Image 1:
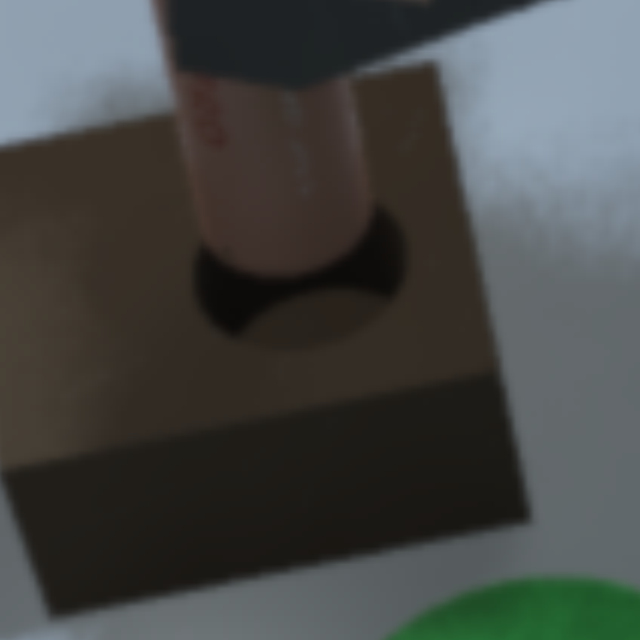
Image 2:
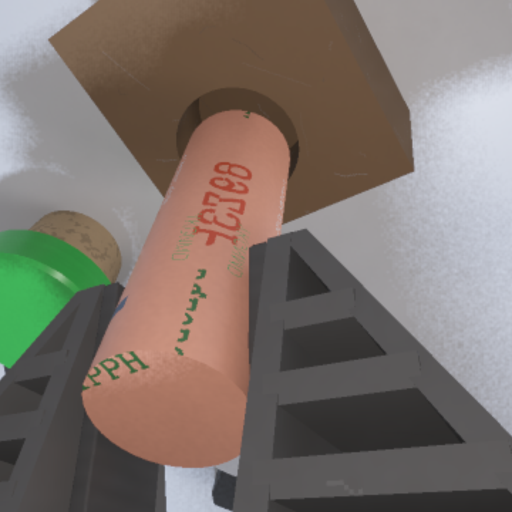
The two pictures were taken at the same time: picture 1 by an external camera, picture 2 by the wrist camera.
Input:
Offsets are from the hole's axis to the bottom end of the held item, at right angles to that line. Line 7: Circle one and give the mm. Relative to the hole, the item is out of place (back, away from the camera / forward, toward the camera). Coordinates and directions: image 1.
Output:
Back, away from the camera, 1.9 mm
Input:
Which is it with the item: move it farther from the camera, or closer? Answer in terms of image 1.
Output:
Move it closer to the camera, 1.9 mm.
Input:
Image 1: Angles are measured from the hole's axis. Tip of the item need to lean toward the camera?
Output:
No
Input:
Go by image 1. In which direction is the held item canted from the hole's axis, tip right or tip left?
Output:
left
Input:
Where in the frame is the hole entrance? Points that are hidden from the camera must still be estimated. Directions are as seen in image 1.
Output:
[300, 266]
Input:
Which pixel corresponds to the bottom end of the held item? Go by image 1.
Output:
[285, 213]
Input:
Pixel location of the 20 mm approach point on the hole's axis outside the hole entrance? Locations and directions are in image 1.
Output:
[265, 132]
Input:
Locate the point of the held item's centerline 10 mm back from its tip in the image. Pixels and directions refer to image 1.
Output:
[271, 140]
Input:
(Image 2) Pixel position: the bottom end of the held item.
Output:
[237, 158]
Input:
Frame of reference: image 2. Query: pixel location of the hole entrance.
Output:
[236, 147]
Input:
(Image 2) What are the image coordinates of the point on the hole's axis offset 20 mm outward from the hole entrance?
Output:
[209, 208]
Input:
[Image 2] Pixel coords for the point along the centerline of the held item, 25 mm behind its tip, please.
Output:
[213, 247]
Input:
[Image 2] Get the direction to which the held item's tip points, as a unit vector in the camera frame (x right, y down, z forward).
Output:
[0.20, -0.58, 0.79]
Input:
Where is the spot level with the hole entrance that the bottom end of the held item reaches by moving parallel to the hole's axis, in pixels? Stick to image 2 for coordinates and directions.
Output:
[244, 142]
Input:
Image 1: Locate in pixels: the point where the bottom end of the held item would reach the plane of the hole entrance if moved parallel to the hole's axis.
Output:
[296, 252]
